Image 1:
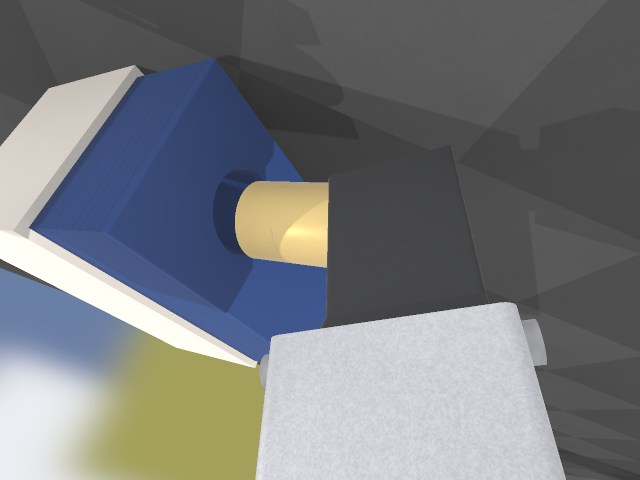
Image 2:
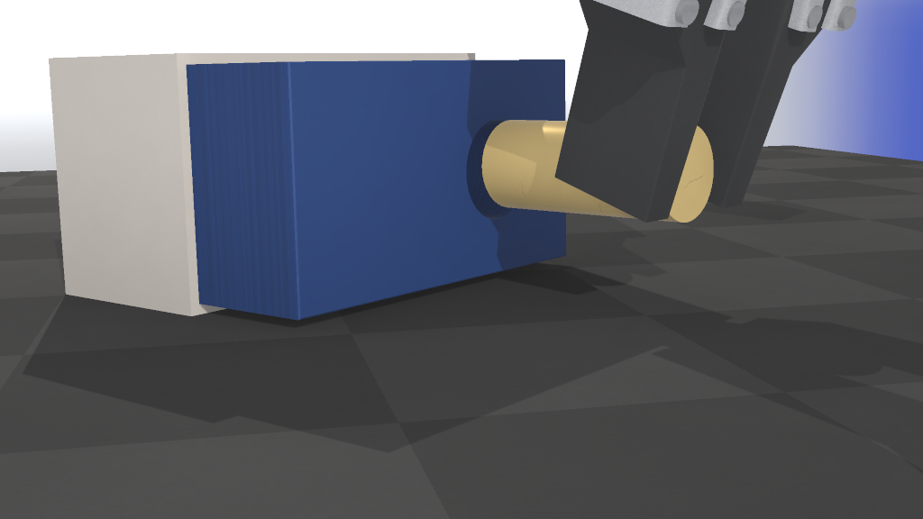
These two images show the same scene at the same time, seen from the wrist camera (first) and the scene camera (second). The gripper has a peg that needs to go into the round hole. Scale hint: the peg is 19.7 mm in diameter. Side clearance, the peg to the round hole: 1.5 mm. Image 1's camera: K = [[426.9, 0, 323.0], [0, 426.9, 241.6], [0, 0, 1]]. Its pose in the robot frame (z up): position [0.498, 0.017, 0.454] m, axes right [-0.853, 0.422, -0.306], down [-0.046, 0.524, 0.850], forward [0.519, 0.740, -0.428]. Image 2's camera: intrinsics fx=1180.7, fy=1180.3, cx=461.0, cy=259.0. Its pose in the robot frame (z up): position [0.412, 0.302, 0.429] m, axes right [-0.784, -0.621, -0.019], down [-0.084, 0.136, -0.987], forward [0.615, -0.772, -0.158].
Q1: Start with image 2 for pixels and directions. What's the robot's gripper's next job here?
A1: Tilt the peg's rear end 5° further from the camera, pivoting on its tip. Move the peg 1.4 mm toward the bottom of the picture and 1.3 mm further from the camera. Then push it straight in.
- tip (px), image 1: (259, 220)
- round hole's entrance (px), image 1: (245, 212)
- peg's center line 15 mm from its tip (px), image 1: (311, 224)
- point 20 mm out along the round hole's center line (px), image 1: (309, 213)
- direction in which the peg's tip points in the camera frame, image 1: [-0.88, -0.09, 0.46]
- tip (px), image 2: (511, 163)
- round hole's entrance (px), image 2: (496, 169)
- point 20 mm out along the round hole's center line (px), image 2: (570, 172)
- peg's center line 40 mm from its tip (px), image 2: (661, 171)
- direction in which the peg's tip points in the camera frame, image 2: [-0.73, -0.10, 0.67]
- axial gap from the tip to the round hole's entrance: 4.9 mm
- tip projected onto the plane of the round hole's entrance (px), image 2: (493, 163)
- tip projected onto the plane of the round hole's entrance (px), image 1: (245, 219)
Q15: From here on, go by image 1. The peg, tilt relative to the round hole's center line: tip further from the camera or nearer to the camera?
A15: nearer
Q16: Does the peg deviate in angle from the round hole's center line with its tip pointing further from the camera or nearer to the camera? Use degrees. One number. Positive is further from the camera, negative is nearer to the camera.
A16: -4
